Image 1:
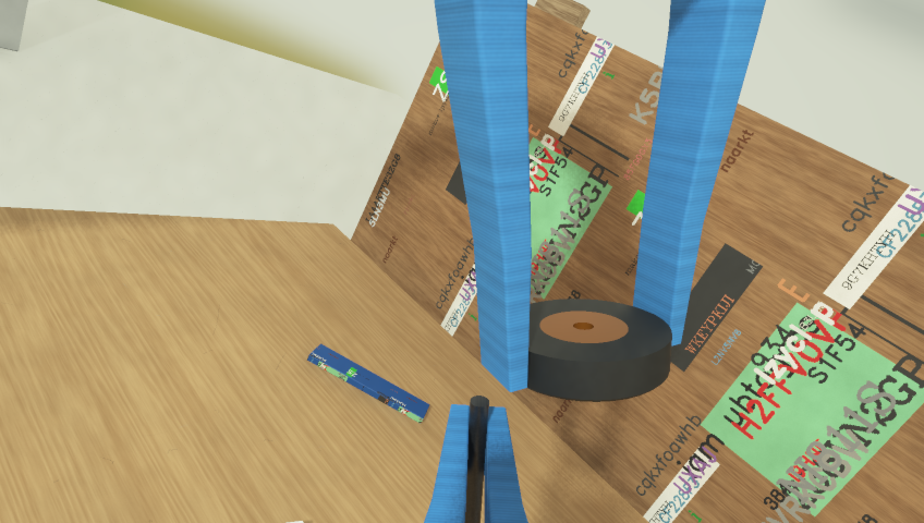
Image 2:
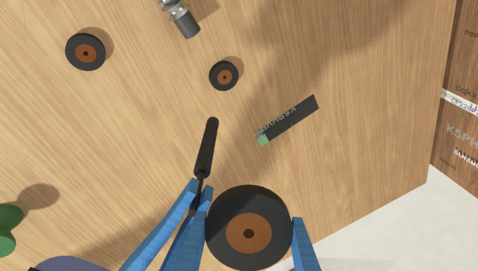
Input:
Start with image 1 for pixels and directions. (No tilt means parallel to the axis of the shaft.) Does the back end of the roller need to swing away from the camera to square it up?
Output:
No
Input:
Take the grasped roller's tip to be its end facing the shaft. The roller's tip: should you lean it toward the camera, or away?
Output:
away
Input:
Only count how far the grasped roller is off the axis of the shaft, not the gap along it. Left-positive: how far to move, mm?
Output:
22 mm
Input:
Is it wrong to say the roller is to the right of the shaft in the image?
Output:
No
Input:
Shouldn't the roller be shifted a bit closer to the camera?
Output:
Yes
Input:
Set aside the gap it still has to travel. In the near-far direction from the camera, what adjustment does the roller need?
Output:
Move it nearer the camera.
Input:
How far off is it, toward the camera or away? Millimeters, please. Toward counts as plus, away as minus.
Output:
-14 mm
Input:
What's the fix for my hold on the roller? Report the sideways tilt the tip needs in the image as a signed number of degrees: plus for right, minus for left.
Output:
-5°
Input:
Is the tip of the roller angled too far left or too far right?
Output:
Too far right
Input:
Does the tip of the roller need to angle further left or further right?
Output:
Further left
